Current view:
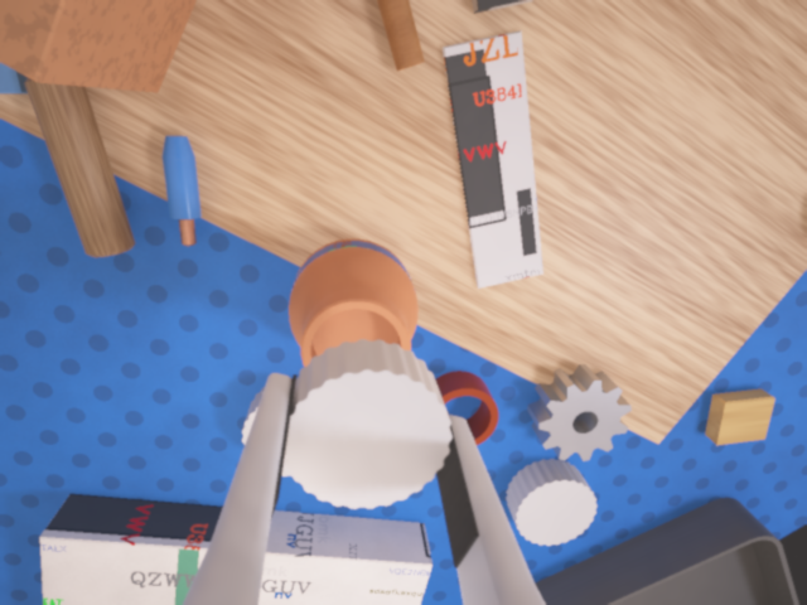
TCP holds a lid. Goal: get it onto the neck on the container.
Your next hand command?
Move the lid 1.3 mm left and 1.4 mm towards the camera. Then slide it straight on.

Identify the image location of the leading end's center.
(364, 406)

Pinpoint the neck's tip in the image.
(356, 351)

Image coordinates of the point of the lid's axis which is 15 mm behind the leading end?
(368, 441)

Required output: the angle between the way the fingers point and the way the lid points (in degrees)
7°

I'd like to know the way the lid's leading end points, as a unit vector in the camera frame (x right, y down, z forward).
[-0.13, -0.39, 0.91]

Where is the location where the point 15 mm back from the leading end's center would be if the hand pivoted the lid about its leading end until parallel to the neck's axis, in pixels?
(366, 440)

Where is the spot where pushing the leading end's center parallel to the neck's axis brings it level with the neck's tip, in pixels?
(360, 354)
